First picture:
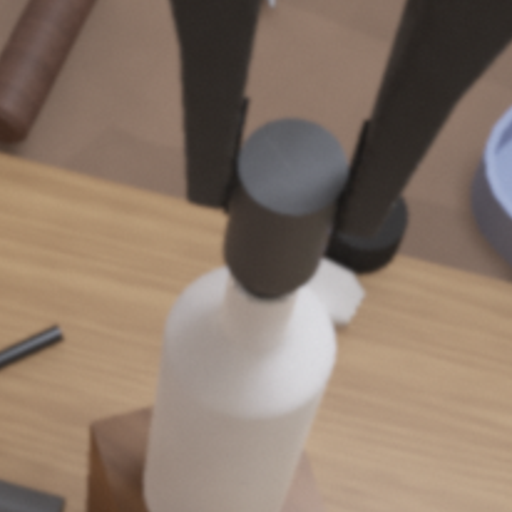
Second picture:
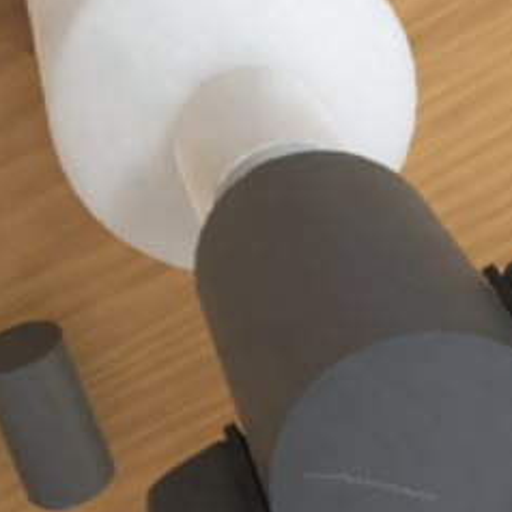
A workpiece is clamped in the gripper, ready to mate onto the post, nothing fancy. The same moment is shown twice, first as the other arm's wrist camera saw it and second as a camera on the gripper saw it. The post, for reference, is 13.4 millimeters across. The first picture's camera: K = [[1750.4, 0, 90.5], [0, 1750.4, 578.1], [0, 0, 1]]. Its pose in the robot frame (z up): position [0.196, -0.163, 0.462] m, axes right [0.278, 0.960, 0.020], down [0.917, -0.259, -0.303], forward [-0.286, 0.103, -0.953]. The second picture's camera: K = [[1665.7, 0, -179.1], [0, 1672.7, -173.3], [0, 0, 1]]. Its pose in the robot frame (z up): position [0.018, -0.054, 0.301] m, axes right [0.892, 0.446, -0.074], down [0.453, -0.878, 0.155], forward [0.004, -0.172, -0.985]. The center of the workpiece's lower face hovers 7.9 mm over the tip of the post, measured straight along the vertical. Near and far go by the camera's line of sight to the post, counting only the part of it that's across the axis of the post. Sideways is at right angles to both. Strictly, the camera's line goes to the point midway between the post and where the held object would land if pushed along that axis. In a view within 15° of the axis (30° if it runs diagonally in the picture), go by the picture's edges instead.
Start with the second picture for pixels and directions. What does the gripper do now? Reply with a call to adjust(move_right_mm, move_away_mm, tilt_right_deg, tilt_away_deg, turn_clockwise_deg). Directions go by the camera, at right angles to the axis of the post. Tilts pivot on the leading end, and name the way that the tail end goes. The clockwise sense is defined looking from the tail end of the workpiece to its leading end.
adjust(0.0, 0.0, 0, 0, 0)
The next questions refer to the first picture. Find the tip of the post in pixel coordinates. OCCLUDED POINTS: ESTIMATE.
(266, 272)
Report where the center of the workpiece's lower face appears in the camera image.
(272, 251)
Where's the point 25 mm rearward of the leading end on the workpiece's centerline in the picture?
(290, 177)
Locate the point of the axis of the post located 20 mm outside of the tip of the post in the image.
(280, 216)
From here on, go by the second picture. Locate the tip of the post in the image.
(295, 224)
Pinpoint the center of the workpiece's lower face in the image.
(318, 267)
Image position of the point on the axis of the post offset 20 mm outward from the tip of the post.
(360, 346)
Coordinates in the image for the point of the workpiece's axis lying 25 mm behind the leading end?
(416, 452)
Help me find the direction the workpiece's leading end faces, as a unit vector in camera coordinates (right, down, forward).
[0.07, -0.15, 0.99]
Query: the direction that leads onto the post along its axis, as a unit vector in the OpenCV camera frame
[0.07, -0.16, 0.99]
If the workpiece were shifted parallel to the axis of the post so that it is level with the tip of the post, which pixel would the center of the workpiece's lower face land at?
(295, 224)
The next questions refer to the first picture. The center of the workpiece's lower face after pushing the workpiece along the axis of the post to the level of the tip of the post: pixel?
(266, 272)
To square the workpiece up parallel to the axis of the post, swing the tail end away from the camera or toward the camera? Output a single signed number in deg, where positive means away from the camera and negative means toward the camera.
0
